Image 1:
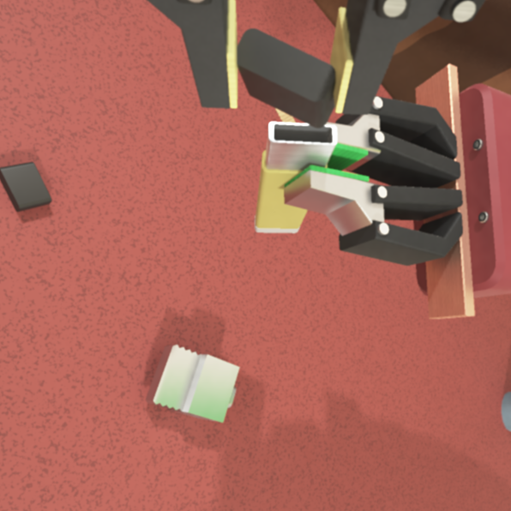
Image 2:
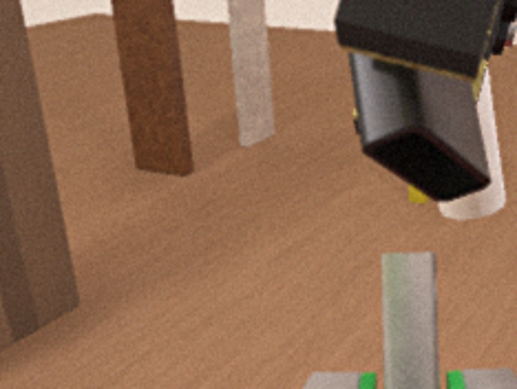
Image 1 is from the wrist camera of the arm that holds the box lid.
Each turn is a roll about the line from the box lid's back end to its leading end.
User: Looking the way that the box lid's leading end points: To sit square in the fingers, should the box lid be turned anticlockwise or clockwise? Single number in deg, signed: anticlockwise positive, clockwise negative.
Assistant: +27
